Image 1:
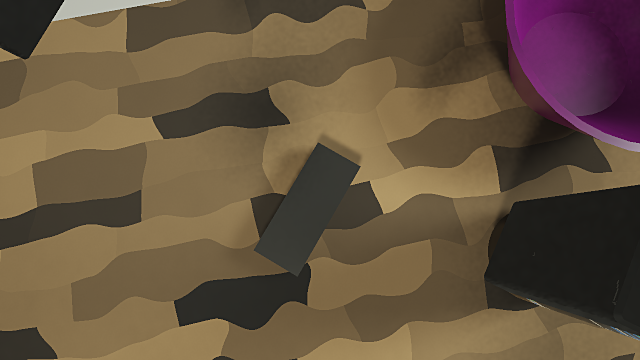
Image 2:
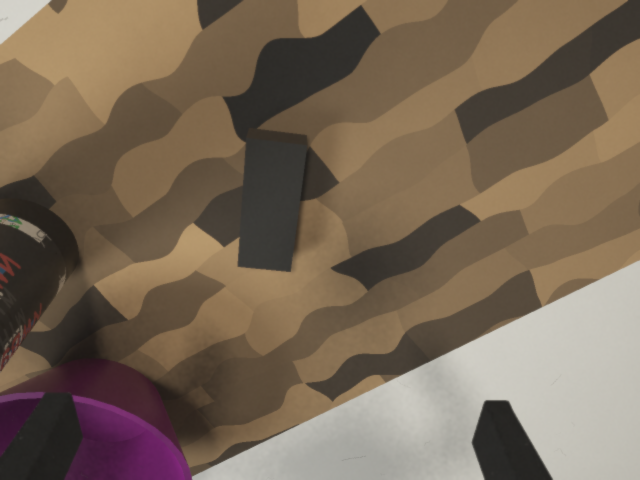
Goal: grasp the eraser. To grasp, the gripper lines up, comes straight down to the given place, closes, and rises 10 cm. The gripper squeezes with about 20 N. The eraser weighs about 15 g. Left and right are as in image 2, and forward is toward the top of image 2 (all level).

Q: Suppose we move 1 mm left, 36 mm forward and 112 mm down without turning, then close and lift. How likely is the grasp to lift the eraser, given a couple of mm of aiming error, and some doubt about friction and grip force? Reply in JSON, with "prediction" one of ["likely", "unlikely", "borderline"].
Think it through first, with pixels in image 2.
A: Open fingertips: (161, 131) and (404, 143)
Their height above the table: 5 mm
Way in: clear.
The fingers overlap it by 8 mm from their tips.
Width at the pads: 24 mm
Once gripped, the pads press on it head-on.
Weight: about 15 g
Center of mass: (270, 203), 28 mm horizontally from the middle of where it's gripped
The pads can hold that.
Answer: {"prediction": "likely"}
